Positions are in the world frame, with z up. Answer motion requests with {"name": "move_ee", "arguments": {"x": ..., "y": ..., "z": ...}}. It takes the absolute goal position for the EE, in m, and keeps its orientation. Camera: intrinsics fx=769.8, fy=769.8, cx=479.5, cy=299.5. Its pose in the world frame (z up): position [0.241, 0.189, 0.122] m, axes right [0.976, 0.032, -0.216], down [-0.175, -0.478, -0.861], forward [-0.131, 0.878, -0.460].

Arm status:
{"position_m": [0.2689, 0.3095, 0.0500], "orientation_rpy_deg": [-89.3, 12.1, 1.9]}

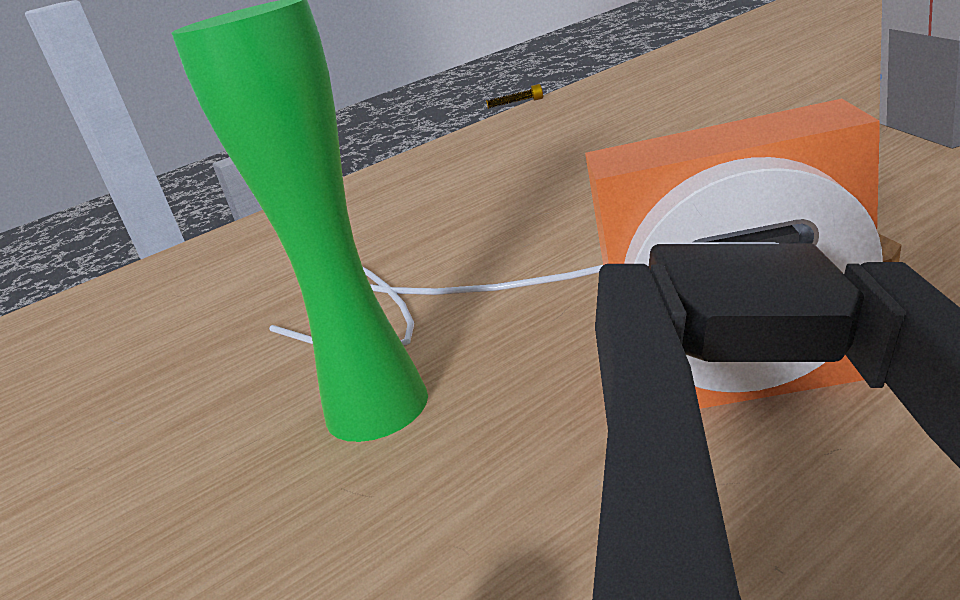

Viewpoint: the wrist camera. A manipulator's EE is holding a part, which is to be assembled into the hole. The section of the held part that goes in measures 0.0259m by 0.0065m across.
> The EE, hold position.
{"name": "move_ee", "arguments": {"x": 0.2689, "y": 0.3095, "z": 0.0500}}
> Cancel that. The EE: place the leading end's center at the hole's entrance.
{"name": "move_ee", "arguments": {"x": 0.2770, "y": 0.3199, "z": 0.0455}}
